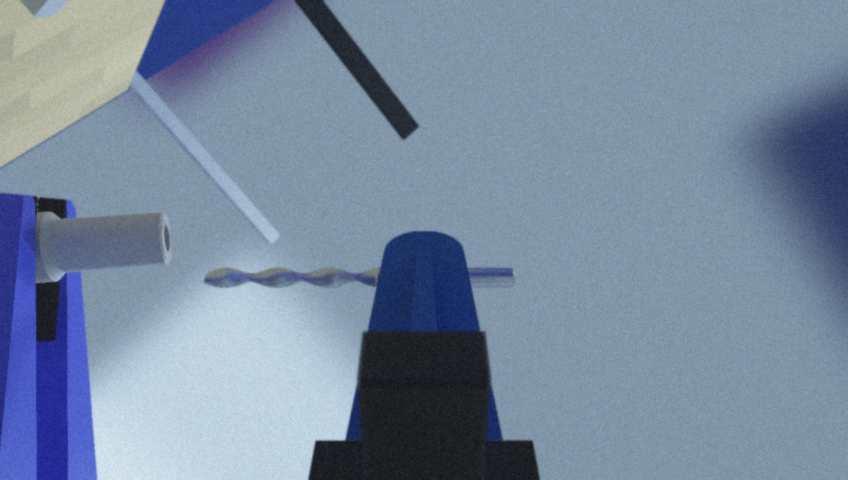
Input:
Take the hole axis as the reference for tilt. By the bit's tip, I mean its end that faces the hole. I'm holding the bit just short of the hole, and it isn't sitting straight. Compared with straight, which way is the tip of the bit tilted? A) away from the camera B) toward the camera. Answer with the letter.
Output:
A
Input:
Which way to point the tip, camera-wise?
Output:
Toward the camera.
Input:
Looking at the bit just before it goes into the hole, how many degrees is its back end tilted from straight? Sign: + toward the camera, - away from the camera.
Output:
+12°
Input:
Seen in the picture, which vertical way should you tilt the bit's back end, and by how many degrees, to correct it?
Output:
Up, 5°
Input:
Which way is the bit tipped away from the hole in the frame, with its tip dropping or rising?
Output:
rising
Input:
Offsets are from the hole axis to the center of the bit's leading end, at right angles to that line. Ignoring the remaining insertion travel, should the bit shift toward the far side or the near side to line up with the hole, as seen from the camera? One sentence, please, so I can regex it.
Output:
It should shift toward the near side.
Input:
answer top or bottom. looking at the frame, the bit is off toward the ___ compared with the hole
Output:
bottom
